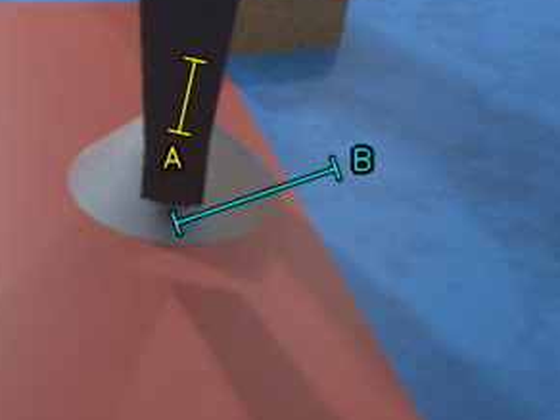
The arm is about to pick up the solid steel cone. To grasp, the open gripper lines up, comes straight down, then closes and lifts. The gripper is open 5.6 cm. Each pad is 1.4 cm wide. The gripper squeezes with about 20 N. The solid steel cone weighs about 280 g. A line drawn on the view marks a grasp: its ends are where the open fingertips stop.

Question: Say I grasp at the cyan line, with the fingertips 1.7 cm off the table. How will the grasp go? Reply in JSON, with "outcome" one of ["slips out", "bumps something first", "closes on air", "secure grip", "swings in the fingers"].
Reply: {"outcome": "closes on air"}
